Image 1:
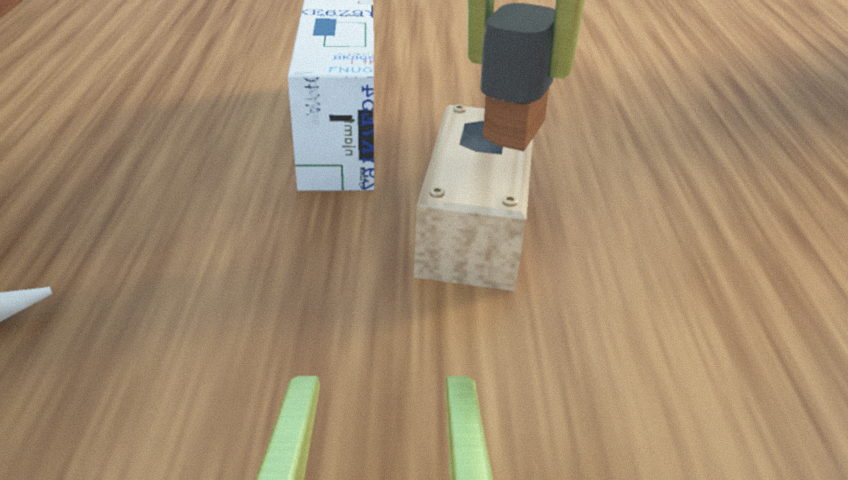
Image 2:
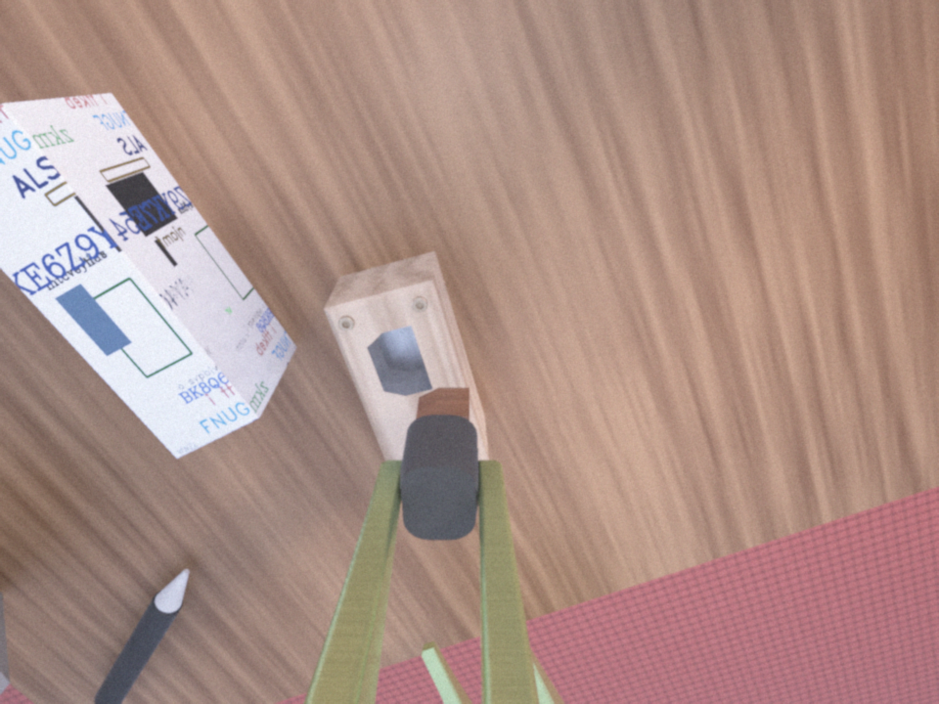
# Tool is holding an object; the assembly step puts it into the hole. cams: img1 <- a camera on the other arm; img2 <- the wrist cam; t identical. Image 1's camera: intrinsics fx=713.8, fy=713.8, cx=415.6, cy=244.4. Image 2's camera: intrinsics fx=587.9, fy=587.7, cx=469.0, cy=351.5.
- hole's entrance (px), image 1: [482, 136]
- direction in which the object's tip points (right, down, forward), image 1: [0.00, 0.79, 0.61]
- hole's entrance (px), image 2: [398, 364]
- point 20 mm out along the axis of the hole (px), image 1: [488, 83]
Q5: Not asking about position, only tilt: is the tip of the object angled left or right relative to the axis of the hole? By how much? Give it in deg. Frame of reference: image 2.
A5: right, 2°
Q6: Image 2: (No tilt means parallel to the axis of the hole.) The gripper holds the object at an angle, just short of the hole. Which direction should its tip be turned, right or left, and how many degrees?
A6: Left, 2 degrees
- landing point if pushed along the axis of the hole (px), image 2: [444, 399]
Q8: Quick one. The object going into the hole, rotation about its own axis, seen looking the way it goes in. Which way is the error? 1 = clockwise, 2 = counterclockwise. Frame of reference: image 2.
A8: 1
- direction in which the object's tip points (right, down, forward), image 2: [0.00, -0.45, 0.89]
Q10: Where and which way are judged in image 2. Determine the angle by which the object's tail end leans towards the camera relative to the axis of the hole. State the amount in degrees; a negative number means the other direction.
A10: -1
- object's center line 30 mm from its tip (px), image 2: [440, 484]
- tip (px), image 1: [512, 131]
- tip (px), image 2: [444, 419]
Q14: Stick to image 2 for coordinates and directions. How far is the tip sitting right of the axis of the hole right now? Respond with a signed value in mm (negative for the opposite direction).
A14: 15.2
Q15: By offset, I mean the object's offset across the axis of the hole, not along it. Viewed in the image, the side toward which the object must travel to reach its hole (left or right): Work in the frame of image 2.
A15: Left
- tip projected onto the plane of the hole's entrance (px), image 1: [508, 162]
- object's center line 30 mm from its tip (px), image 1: [521, 41]
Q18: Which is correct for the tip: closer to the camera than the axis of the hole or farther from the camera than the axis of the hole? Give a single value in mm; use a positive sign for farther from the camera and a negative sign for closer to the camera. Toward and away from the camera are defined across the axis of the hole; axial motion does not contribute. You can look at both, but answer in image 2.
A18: 11.3
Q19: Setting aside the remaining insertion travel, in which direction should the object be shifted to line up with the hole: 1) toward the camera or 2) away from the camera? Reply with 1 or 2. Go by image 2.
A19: 1
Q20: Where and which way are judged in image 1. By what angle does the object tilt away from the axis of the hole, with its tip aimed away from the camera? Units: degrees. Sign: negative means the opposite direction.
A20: 0
